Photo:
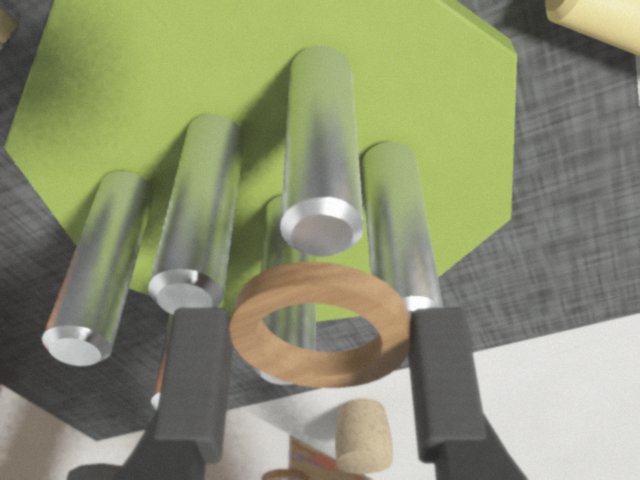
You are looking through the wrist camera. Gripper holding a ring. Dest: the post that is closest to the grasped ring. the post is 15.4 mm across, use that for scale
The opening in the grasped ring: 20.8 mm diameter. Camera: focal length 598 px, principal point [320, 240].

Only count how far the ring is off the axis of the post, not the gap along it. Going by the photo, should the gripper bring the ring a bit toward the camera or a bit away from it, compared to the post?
A bit toward the camera, 3.5 mm.
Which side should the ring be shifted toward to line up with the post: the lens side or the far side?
the lens side
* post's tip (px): [322, 236]
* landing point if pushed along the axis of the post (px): [321, 249]
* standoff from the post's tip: 15.7 mm
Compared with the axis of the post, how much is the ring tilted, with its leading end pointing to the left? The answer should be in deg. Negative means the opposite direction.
-5.5
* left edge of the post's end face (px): [291, 236]
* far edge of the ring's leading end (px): [321, 364]
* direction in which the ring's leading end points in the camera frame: [0.09, -0.72, 0.68]
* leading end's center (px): [321, 317]
